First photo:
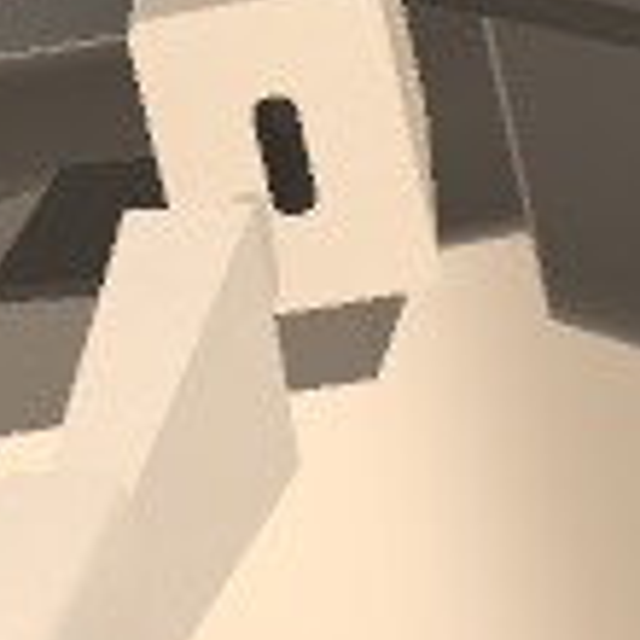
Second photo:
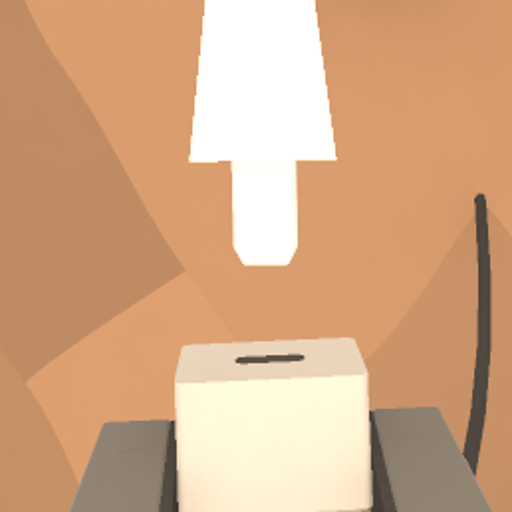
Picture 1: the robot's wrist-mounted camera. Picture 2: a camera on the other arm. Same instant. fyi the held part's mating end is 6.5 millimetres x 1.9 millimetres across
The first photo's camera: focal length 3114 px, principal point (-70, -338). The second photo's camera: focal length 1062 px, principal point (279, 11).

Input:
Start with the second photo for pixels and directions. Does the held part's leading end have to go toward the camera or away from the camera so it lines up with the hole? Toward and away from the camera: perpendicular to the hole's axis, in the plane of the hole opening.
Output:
Away

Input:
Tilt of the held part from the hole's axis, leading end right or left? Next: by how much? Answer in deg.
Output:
Left, 1°

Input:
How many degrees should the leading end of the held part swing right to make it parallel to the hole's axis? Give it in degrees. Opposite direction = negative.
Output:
1

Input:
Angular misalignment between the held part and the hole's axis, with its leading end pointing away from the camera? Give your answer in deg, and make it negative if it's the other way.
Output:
11

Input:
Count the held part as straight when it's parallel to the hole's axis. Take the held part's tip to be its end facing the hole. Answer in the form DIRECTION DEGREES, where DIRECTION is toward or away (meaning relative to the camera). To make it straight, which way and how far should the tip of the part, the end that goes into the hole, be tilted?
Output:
toward 11

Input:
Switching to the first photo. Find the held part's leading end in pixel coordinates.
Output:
(259, 233)

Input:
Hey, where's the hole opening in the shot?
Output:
(284, 155)

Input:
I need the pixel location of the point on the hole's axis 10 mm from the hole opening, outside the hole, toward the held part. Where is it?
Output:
(282, 229)

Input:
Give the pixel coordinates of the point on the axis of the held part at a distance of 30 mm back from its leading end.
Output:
(125, 539)

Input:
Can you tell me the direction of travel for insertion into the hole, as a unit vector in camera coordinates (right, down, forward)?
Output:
[0.12, -0.24, 0.96]

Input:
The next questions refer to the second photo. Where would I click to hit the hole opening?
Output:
(269, 359)

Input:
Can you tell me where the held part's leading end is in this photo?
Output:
(266, 262)

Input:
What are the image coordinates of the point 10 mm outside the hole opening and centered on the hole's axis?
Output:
(266, 260)

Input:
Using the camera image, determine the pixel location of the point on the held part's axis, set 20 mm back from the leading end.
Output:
(262, 68)

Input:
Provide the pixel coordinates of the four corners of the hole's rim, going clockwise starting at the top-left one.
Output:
(234, 357), (304, 353), (305, 360), (234, 364)

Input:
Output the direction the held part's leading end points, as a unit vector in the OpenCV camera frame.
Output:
[0.02, 0.99, 0.14]

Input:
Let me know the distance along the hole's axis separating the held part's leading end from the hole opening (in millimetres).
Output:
10.0 mm

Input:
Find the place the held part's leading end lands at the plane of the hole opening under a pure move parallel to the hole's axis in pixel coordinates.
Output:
(269, 362)

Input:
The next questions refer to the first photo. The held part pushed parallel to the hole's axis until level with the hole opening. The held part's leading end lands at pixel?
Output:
(262, 159)

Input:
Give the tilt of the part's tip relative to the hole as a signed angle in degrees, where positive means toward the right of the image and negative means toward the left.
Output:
+10°
